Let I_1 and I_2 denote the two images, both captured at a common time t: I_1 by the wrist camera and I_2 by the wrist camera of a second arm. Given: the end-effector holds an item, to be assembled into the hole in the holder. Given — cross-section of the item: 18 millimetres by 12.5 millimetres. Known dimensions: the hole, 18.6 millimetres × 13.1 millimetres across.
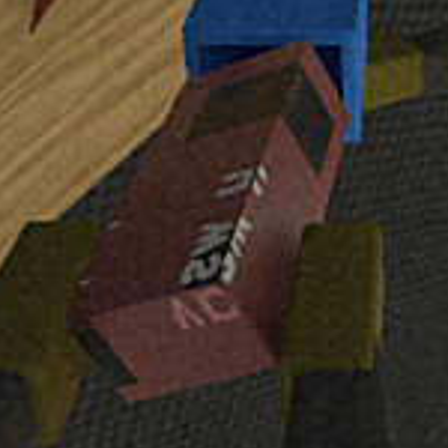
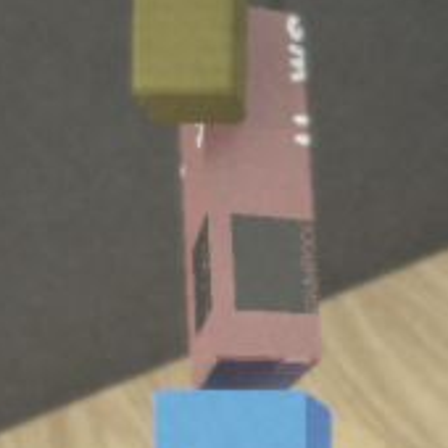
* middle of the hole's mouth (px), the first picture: [273, 89]
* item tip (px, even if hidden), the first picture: [269, 96]
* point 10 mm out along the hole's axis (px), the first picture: [264, 126]
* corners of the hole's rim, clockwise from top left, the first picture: [197, 44], [341, 44], [344, 131], [207, 131]
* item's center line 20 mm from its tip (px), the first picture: [231, 190]
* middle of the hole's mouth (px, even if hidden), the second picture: [251, 399]
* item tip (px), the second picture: [254, 379]
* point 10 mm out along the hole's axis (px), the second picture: [252, 318]
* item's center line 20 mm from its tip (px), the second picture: [245, 225]
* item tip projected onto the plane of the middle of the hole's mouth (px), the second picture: [253, 399]
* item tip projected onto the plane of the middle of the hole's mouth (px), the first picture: [271, 87]
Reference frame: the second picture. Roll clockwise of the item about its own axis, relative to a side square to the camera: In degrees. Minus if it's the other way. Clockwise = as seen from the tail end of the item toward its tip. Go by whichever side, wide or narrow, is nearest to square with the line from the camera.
-12
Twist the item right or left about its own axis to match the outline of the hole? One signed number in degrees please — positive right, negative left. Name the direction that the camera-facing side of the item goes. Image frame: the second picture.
-24
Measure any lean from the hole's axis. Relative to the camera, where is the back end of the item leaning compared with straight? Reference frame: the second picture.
Away from the camera
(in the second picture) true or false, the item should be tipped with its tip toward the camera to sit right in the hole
false
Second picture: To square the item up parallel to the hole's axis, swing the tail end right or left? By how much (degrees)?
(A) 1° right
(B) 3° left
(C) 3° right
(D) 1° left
C
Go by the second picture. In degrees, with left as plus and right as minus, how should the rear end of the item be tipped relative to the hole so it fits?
-3°
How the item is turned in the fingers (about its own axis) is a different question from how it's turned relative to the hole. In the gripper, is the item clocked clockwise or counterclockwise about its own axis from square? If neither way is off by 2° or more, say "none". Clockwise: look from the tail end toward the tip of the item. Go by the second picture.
counterclockwise
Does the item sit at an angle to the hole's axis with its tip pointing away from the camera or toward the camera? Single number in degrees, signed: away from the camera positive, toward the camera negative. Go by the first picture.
-6
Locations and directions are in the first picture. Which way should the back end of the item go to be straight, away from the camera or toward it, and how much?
Toward the camera, 6 degrees.
